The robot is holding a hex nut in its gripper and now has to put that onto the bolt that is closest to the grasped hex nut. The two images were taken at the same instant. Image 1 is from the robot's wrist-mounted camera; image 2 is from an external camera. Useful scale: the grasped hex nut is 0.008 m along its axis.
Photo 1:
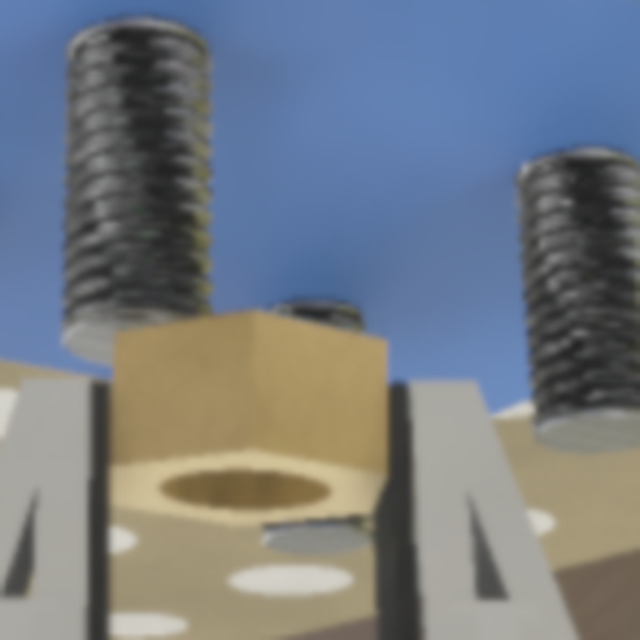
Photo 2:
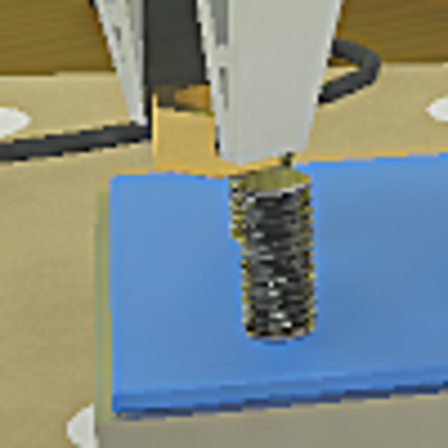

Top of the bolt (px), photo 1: (137, 344)
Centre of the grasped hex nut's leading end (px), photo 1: (247, 355)
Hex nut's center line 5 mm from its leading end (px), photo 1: (245, 434)
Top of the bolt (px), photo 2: (274, 179)
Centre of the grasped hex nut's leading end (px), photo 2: (215, 157)
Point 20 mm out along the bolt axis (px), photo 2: (268, 33)
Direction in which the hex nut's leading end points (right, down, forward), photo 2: [-0.05, 0.97, 0.22]
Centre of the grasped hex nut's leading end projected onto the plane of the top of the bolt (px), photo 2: (216, 174)
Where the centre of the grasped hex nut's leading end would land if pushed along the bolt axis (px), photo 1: (246, 319)

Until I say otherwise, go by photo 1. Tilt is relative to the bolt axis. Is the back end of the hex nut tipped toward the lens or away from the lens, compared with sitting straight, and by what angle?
Away from the lens, 2°

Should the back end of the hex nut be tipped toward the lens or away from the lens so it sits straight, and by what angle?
Toward the lens, 2°

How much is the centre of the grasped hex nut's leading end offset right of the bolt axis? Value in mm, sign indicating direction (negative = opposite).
7

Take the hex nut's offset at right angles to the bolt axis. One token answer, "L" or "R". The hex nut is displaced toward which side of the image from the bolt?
R

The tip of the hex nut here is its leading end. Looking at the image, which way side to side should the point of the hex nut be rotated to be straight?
Left

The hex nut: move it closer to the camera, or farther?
Farther

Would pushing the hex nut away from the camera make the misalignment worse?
No
